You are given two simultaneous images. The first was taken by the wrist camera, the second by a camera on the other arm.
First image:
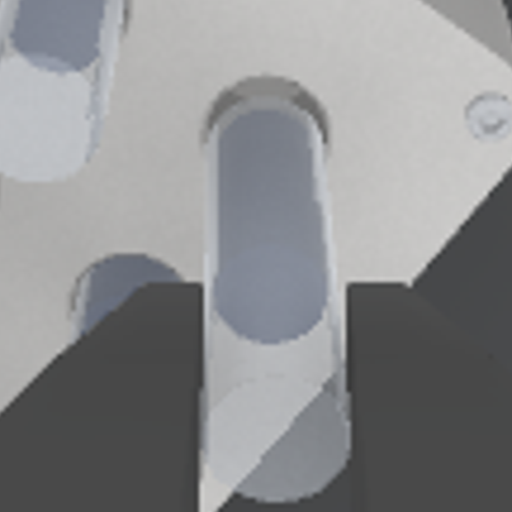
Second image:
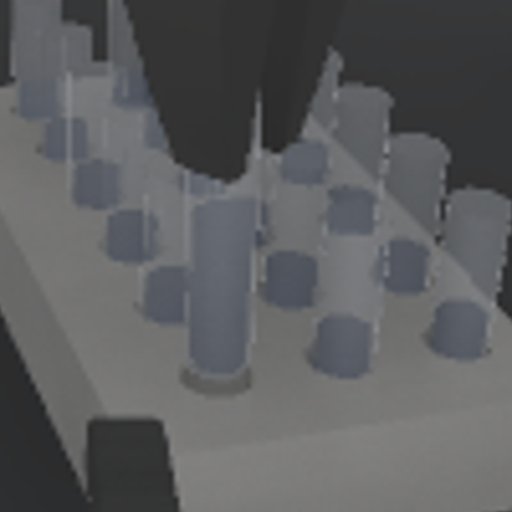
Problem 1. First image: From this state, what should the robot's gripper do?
It's lined up and straight, so guide it straight in.
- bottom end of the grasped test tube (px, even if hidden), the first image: (265, 147)
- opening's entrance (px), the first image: (266, 137)
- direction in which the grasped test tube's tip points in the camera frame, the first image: [-0.02, -0.53, 0.85]
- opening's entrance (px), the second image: (216, 375)
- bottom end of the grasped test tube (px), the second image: (217, 363)
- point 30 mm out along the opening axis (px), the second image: (227, 228)
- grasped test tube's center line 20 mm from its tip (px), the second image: (220, 266)
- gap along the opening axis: 3 mm
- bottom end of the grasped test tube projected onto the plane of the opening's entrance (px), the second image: (216, 375)
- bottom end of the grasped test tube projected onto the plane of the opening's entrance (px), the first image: (265, 137)
